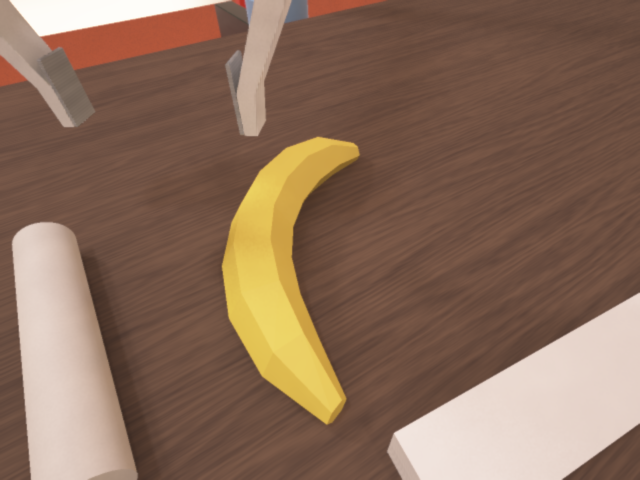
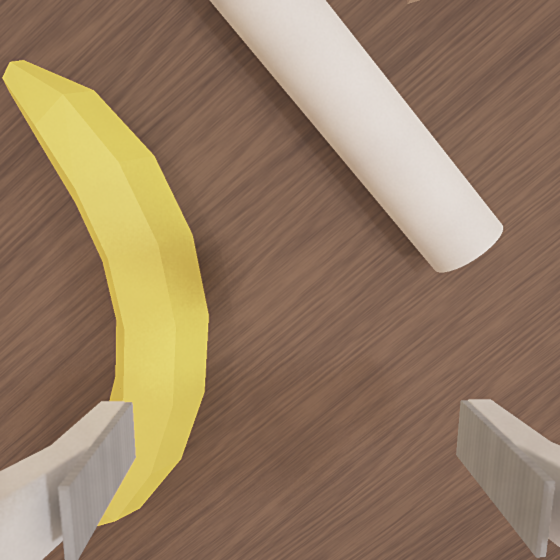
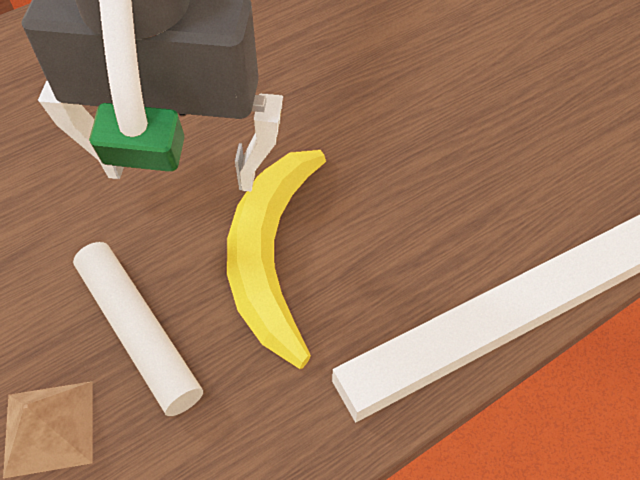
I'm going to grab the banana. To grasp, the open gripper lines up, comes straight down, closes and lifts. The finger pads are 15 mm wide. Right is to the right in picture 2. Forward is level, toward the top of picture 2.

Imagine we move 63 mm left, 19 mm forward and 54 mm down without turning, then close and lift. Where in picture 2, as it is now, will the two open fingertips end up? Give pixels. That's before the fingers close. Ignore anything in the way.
[13, 308] and [231, 308]

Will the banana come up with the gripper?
Yes.

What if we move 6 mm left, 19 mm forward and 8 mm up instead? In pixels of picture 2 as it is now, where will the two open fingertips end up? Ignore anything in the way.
[89, 371] and [454, 369]

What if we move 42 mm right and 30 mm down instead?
[295, 378] and [539, 377]
